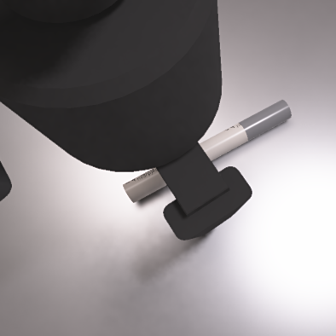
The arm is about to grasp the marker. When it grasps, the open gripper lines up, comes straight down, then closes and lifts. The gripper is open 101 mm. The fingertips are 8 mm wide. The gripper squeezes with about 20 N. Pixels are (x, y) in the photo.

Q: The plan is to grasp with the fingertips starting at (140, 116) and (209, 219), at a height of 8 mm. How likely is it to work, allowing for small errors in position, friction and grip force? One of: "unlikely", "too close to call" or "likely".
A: too close to call
